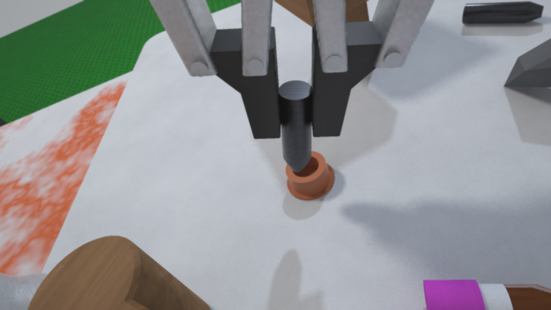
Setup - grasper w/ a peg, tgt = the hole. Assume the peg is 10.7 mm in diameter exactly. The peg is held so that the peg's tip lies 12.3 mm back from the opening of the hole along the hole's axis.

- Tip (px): (297, 166)
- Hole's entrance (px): (305, 166)
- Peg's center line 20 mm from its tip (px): (296, 127)
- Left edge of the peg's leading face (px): (290, 168)
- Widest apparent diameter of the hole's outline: 28 px
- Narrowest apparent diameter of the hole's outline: 20 px
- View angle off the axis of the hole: 44°
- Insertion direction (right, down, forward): [0.32, 0.66, 0.68]
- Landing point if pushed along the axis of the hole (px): (305, 185)

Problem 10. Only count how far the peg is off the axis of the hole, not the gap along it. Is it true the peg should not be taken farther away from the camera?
No

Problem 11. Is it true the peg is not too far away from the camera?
Yes

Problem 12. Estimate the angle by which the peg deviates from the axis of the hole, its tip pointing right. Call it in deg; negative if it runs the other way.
-14

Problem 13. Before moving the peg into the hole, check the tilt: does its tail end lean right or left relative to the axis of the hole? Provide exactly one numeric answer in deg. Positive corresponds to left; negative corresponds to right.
-14
